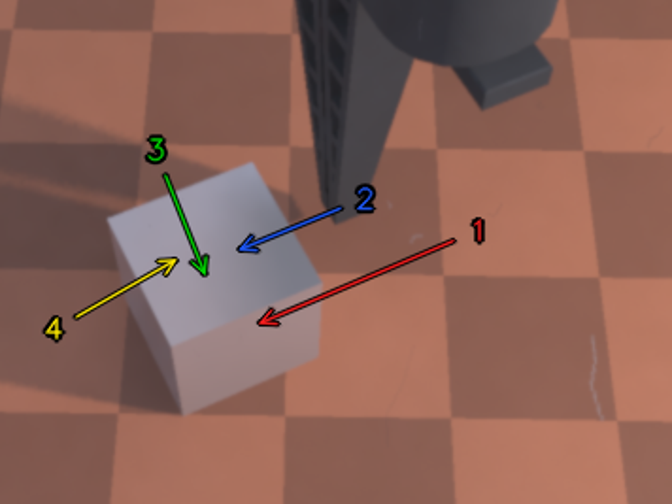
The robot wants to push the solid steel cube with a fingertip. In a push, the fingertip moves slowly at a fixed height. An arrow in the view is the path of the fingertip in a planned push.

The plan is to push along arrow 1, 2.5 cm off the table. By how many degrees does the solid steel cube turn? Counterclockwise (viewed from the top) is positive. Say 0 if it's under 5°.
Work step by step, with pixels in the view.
The push goes from (453, 240) to (260, 322).
In the view, it goes mostly left.
The center of mass is at (217, 291). Projected to the push's height, it's at (216, 285).
The push's line passes below the center of mass.
Pushing left, below the center of mass, turns it clockwise.
Answer: -21
